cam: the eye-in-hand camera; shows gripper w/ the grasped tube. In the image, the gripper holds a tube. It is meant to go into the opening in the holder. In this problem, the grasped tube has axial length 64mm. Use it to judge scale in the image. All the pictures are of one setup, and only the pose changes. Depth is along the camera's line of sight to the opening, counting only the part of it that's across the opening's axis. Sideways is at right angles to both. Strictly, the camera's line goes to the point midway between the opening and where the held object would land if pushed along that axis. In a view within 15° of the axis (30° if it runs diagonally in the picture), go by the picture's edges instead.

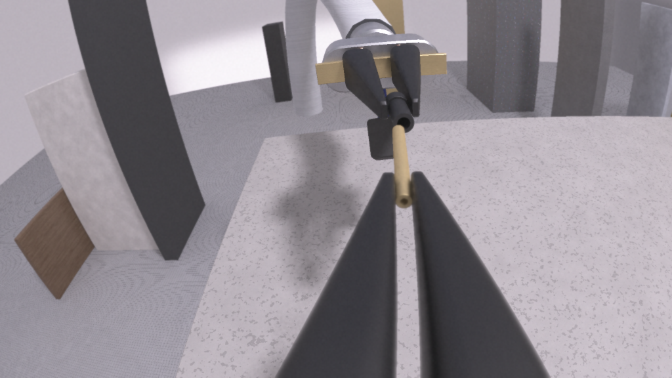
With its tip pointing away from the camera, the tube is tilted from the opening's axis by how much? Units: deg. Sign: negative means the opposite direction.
2.7

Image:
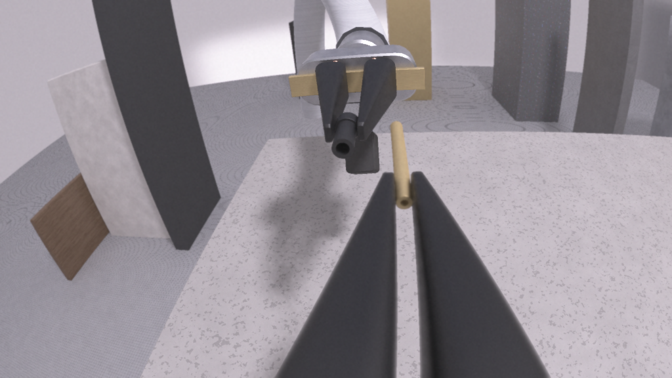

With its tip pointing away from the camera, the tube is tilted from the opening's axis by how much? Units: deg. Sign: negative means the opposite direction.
-1.6

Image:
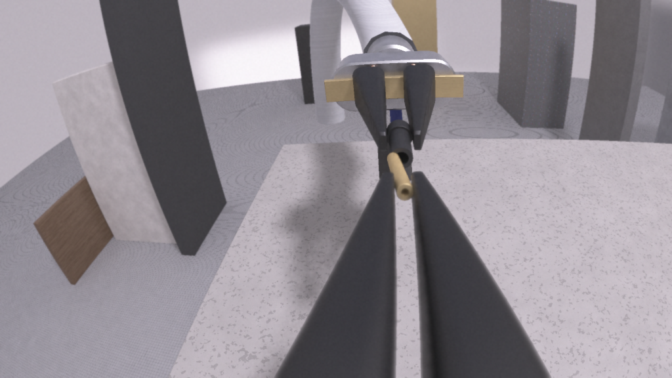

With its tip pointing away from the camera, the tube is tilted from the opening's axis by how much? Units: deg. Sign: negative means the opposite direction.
16.7

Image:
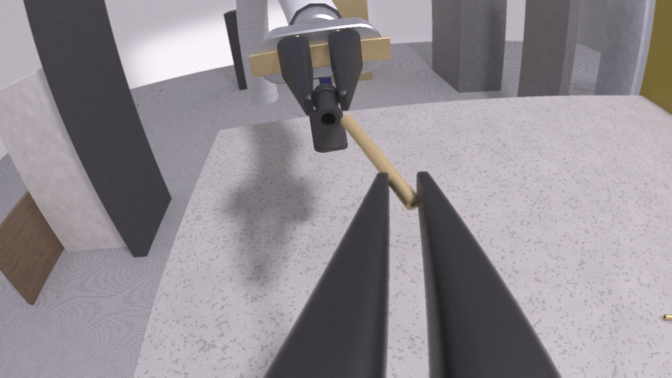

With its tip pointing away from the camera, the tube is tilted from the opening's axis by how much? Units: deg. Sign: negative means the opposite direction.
-7.9

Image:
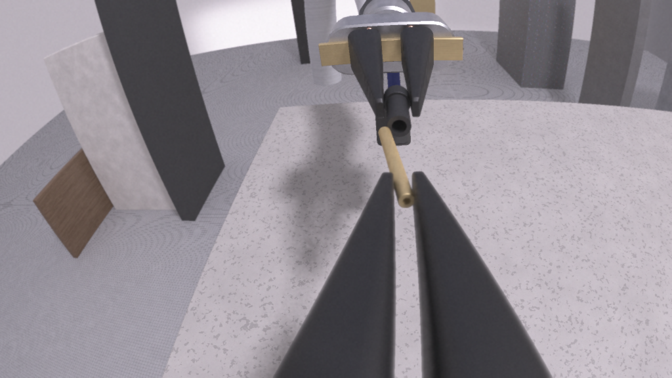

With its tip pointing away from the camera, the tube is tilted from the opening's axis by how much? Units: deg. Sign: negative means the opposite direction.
7.3

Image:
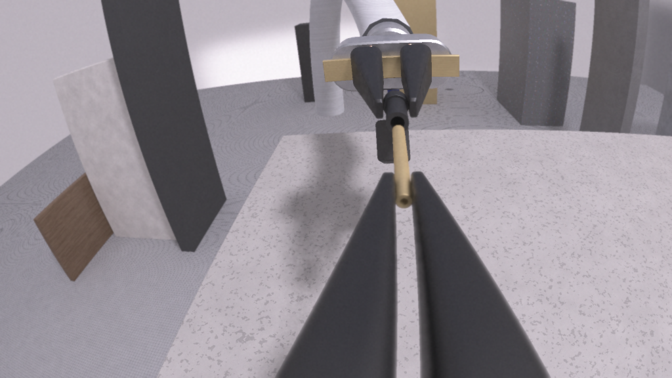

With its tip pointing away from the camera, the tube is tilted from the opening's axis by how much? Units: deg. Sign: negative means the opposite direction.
0.0

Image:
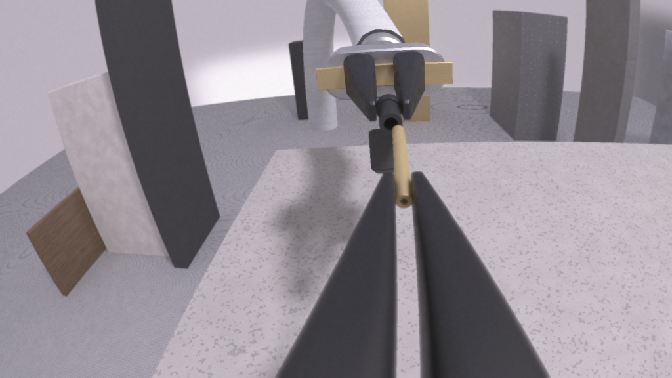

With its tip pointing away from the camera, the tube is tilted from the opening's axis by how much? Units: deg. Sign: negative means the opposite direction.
-2.8
